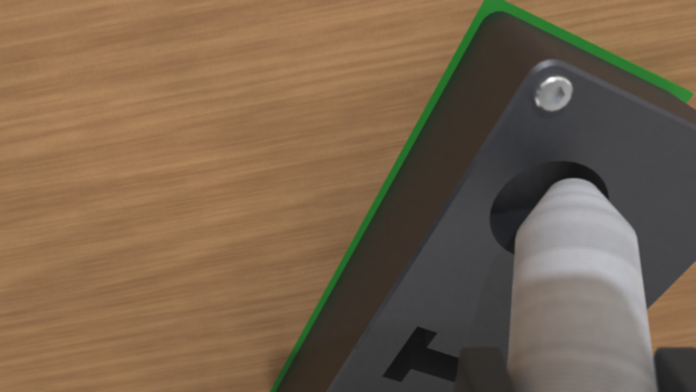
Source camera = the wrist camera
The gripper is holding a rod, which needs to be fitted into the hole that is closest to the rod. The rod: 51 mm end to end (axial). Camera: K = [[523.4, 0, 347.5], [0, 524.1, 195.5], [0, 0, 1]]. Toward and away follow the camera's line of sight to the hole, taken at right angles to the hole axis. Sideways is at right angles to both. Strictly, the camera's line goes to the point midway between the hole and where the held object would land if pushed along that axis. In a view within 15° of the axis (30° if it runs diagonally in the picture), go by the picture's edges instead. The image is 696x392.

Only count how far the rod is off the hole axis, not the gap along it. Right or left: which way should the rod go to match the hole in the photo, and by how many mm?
Left, 5.6 mm
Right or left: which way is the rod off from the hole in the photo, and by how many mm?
Right, 5.6 mm
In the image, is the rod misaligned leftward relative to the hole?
No
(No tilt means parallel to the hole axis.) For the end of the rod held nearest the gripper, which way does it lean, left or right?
left
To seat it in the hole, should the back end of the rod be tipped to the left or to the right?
right
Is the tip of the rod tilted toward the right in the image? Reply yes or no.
yes
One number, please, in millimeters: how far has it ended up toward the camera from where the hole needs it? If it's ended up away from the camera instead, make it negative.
+6.6 mm
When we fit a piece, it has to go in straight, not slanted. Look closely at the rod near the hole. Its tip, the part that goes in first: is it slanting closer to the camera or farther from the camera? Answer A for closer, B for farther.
A
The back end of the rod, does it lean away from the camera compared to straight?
Yes
